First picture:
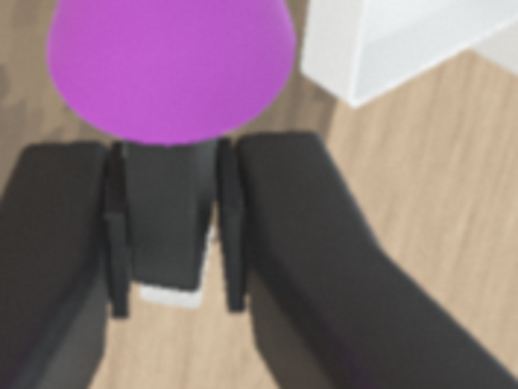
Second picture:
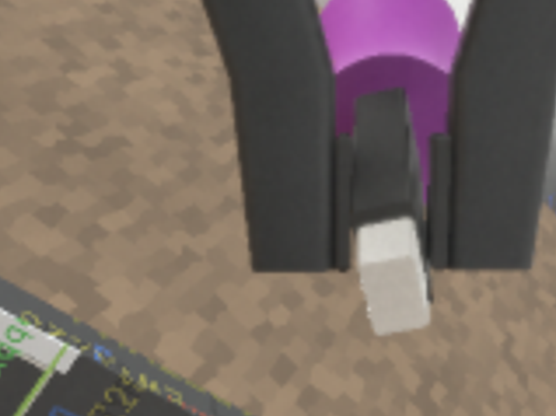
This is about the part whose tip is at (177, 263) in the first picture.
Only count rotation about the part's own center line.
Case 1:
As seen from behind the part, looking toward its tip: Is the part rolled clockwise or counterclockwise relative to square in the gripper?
Clockwise
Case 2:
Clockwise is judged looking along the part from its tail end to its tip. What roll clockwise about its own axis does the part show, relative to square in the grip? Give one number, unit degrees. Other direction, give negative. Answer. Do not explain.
+13
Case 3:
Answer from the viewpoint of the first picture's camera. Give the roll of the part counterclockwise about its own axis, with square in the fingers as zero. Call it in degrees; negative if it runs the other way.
-13
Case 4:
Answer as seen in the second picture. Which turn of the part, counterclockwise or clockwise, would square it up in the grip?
Clockwise
